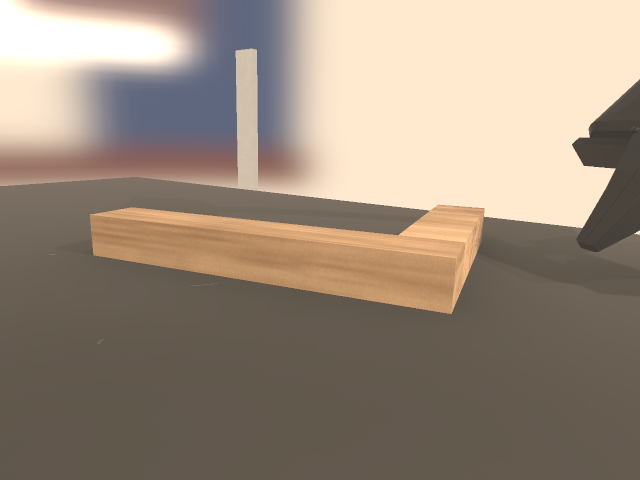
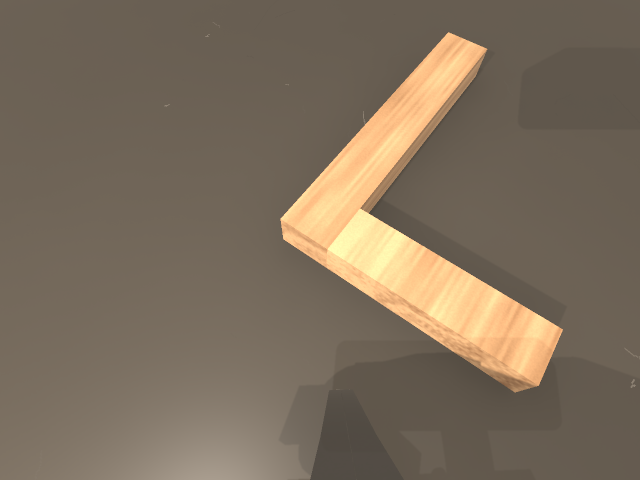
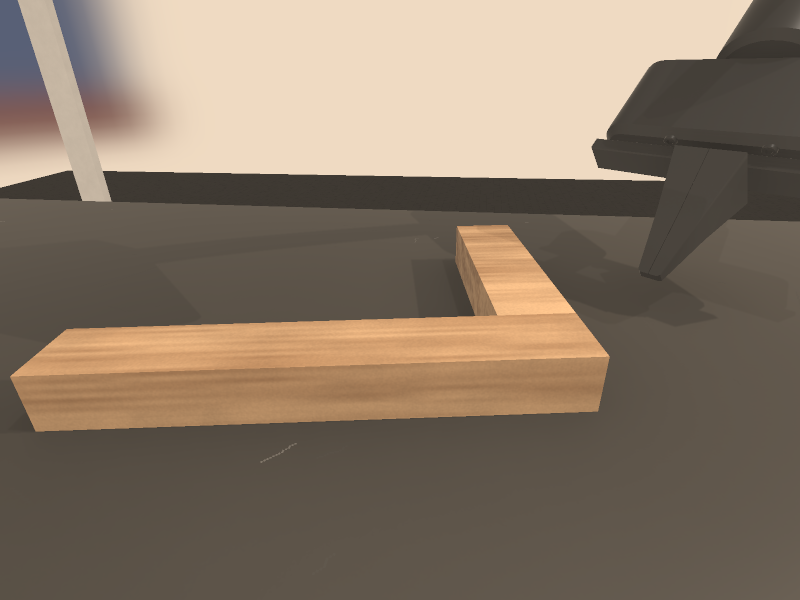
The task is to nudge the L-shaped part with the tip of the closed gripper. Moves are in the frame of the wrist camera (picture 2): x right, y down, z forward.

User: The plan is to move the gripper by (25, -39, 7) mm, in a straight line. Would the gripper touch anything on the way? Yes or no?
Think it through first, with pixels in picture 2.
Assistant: Path of the gripper's tip: (340, 393) to (407, 279)
Height above the table: 14 mm to 26 mm
Nothing is in the way.
Answer: No

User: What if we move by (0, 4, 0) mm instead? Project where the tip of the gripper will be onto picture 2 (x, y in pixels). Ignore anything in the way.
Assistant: (340, 405)
